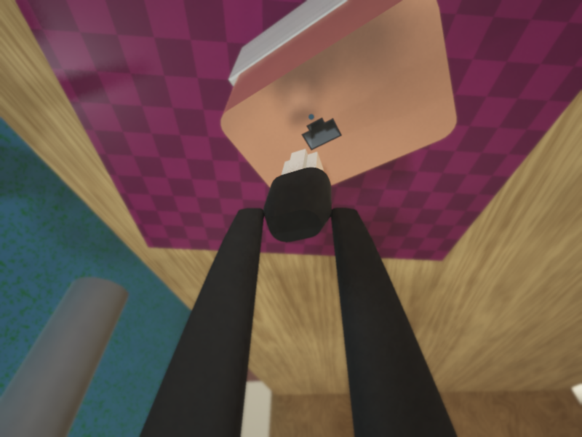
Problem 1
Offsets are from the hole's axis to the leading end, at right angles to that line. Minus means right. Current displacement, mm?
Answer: 7.0 mm
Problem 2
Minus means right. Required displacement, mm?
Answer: -7.0 mm
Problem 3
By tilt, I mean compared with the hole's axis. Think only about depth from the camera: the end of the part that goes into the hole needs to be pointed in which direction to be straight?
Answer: Toward the camera
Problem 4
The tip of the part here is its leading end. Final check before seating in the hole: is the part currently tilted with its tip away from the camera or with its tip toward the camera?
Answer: It is tilted with its tip 10° away from the camera.
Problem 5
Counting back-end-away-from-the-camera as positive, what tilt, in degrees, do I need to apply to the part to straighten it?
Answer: 10 degrees
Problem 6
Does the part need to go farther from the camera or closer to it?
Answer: Closer to the camera, by 1.1 mm.
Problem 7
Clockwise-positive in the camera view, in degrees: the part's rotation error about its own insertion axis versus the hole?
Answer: 9°
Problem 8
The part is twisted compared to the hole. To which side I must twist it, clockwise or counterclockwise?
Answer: Counterclockwise
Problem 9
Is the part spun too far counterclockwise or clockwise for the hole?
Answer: Clockwise
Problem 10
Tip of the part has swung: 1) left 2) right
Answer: 2
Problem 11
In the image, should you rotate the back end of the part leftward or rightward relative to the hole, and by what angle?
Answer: Rightward, 4°
